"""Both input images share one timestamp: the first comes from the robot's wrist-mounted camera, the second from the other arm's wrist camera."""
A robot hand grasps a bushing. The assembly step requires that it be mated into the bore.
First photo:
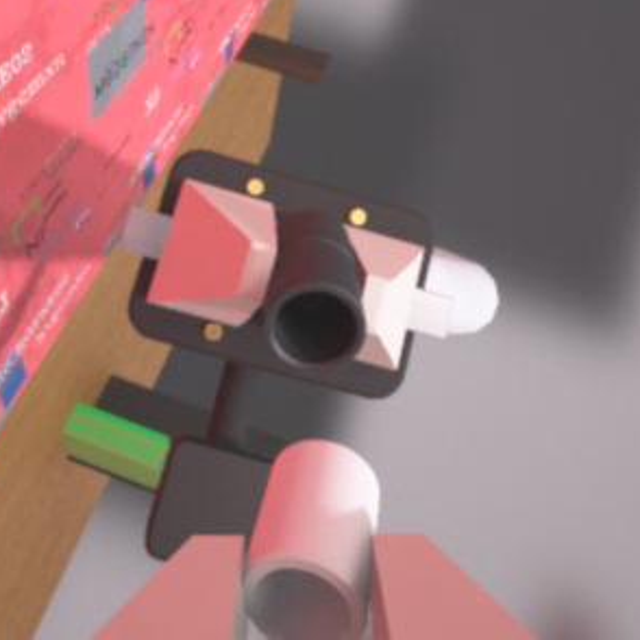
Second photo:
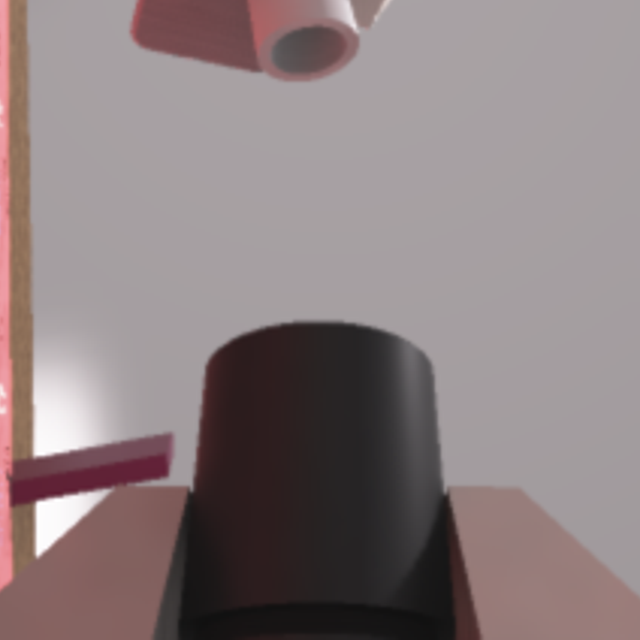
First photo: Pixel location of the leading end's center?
[324, 485]
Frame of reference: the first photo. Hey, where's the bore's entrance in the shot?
[314, 330]
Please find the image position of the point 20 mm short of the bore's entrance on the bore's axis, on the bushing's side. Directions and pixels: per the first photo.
[318, 396]
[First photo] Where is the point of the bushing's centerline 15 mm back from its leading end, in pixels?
[303, 595]
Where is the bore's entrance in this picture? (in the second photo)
[319, 371]
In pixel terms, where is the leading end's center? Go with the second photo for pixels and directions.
[308, 50]
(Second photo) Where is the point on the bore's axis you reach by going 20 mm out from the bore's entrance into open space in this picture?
[321, 186]
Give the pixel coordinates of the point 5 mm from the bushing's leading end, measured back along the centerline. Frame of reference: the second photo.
[302, 23]
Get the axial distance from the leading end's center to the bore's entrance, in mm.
44.8 mm
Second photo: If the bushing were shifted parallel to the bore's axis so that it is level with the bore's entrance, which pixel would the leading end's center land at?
[300, 394]
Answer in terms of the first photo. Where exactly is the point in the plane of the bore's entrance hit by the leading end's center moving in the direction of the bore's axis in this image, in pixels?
[313, 305]
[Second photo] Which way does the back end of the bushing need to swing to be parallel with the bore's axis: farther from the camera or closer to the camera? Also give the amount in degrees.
Farther, 4°
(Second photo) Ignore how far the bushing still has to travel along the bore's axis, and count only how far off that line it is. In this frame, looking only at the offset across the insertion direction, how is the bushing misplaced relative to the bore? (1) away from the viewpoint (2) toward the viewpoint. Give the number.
1
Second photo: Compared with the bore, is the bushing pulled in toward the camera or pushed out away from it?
Pushed out
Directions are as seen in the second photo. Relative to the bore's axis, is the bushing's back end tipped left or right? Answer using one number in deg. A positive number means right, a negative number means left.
-11
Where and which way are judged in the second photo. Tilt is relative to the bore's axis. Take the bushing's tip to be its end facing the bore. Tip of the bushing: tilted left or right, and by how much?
Right by 11°
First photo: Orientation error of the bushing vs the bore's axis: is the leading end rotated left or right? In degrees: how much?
Right, 12°
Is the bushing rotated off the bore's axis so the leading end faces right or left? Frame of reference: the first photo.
Right
